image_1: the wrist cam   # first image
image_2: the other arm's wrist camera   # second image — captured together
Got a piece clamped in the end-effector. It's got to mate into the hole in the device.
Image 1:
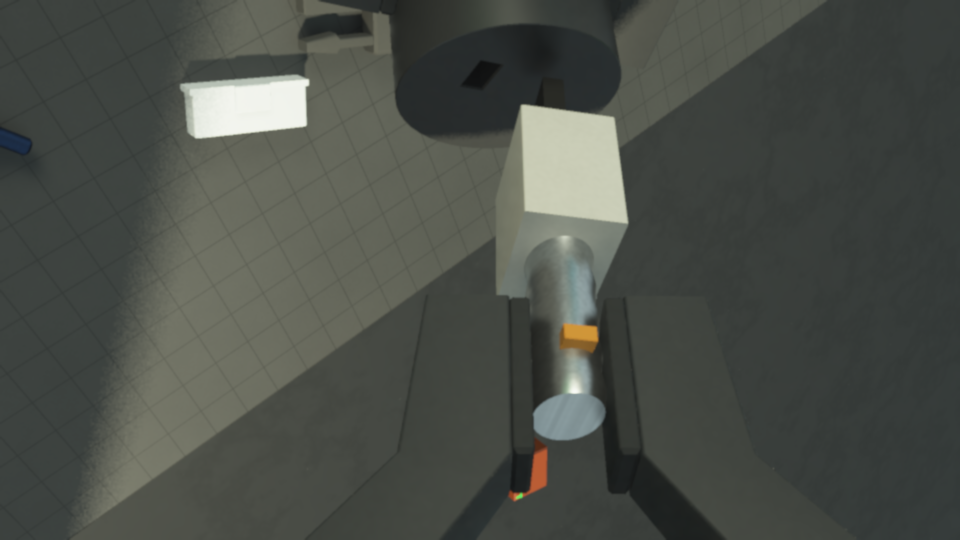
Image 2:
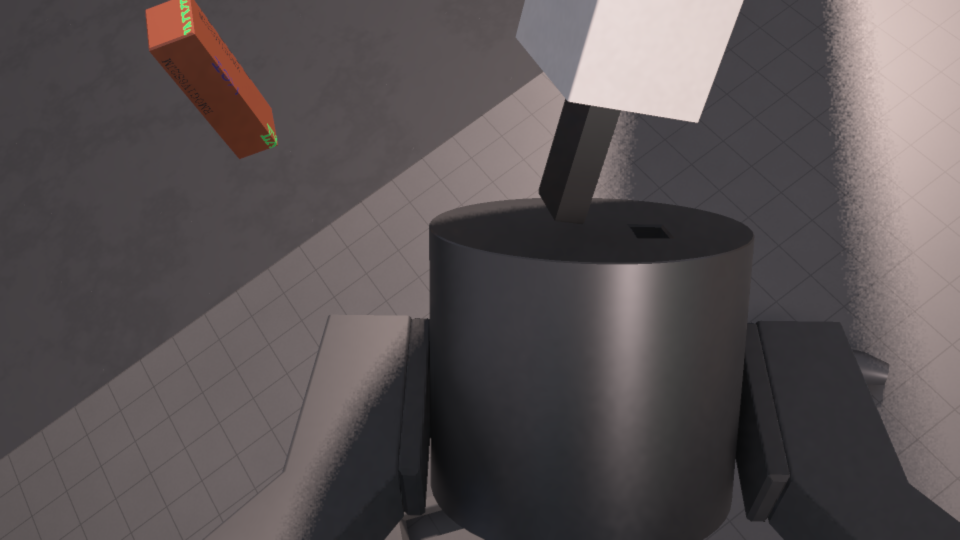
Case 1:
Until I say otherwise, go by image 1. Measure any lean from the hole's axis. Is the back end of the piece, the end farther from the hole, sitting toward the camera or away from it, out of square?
Toward the camera

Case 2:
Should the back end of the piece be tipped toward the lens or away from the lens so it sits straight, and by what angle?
Away from the lens, 18.9°

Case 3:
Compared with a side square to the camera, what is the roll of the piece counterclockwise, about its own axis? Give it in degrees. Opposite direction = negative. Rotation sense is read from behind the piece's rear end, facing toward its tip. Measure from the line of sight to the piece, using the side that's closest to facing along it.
-16.0

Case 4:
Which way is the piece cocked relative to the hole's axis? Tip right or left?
Right

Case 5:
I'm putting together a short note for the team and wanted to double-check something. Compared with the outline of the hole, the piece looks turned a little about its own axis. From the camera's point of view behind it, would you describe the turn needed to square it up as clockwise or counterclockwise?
Clockwise

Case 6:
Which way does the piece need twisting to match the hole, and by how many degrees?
Clockwise, 15.5°

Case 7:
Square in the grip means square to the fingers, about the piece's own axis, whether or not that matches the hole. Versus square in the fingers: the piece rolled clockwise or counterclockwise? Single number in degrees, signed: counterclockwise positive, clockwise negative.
-9.5

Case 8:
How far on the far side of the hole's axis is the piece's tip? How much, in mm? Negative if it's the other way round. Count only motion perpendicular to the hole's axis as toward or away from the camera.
3
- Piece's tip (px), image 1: [547, 94]
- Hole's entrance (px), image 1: [481, 75]
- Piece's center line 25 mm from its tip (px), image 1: [555, 220]
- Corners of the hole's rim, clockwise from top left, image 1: [481, 61], [501, 65], [481, 89], [461, 85]
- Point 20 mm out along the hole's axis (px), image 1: [496, 200]
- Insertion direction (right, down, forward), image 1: [-0.10, -0.93, 0.35]
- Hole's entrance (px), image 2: [650, 231]
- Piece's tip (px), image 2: [559, 208]
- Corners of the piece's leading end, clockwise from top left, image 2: [537, 192], [564, 196], [583, 225], [554, 221]
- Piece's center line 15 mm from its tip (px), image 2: [604, 66]
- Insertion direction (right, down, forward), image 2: [-0.01, 0.97, 0.25]
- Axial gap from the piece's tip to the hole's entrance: 3 mm
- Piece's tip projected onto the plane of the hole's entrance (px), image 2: [559, 234]
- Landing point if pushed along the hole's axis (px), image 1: [545, 78]

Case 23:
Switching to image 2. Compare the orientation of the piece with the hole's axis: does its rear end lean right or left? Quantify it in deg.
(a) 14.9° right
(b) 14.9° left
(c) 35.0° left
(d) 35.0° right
a

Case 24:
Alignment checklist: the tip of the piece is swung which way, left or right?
left

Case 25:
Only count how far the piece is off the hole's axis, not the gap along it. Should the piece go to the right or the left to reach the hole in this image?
The right
